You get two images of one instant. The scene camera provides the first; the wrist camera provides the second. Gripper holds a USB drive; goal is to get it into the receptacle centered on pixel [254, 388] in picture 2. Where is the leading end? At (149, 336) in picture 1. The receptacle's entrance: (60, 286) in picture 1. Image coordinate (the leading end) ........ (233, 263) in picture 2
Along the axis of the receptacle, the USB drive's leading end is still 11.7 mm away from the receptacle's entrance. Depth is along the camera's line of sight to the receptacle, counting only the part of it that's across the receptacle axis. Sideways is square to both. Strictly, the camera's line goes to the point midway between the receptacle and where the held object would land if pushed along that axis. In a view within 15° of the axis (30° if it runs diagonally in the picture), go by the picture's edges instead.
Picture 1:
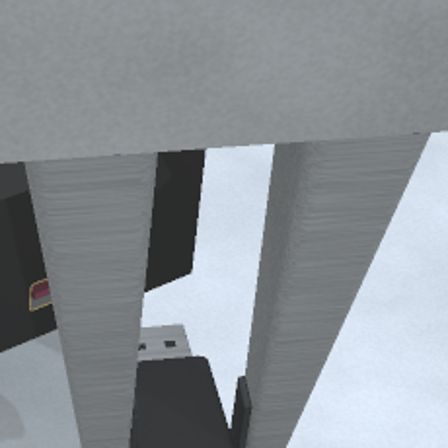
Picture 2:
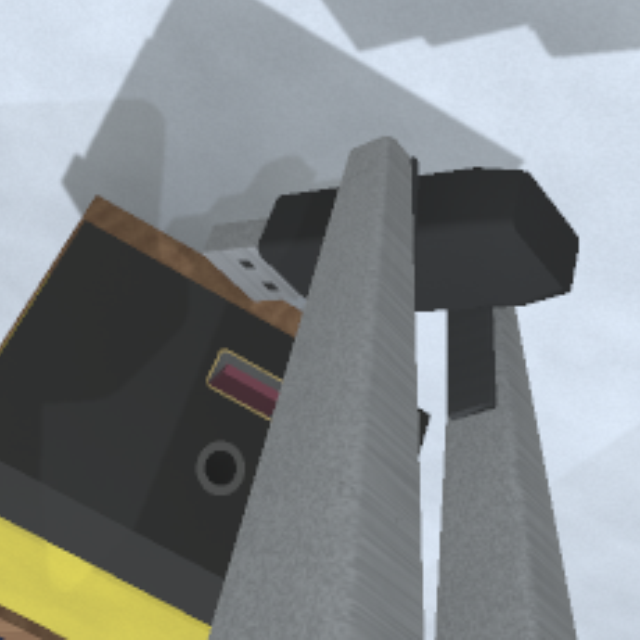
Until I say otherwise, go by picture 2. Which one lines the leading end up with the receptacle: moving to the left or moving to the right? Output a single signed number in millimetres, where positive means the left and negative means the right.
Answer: -8.5
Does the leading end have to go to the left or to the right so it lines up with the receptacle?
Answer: Right
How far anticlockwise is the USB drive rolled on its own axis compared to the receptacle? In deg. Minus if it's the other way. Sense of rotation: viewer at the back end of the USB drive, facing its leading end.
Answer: 4
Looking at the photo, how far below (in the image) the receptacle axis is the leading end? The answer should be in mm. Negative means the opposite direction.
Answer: -11.7
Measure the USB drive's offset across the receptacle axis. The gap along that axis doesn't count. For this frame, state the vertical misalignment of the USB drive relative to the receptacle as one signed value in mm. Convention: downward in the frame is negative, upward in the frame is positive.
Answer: +11.7 mm
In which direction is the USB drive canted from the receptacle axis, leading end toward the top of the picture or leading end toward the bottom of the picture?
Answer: Up
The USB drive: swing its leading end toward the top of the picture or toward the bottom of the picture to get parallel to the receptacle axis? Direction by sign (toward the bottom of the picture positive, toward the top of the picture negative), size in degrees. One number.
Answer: 10
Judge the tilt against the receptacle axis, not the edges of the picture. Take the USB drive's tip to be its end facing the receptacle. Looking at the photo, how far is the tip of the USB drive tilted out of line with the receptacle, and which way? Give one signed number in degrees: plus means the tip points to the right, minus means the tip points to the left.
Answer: -28°
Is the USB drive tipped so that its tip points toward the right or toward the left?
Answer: Its tip points toward the left.
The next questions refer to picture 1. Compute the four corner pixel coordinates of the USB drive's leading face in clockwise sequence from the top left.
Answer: (116, 328), (183, 323), (182, 343), (116, 349)
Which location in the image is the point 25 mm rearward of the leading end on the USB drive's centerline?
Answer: (173, 428)
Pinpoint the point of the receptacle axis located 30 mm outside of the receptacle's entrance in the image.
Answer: (169, 377)
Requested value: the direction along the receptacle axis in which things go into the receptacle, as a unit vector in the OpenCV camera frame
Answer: [-0.63, -0.37, 0.68]
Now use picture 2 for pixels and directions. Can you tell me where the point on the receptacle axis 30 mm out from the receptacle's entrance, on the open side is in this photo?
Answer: (344, 311)
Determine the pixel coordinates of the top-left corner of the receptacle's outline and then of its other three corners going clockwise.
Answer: (222, 349), (301, 393), (287, 427), (207, 383)
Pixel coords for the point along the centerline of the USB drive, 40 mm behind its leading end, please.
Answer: (486, 238)
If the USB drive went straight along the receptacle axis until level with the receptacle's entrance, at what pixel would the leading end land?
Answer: (206, 295)
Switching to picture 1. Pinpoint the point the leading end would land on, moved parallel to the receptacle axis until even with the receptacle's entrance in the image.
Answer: (109, 303)
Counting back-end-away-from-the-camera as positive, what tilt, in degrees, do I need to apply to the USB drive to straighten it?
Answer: 22 degrees
